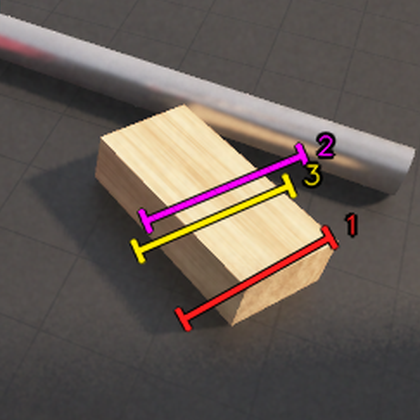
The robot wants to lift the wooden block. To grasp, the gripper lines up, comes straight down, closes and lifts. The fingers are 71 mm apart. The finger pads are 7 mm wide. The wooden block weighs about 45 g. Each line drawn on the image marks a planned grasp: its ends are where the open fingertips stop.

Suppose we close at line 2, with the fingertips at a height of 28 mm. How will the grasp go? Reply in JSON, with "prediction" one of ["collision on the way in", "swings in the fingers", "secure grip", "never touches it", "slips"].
{"prediction": "never touches it"}
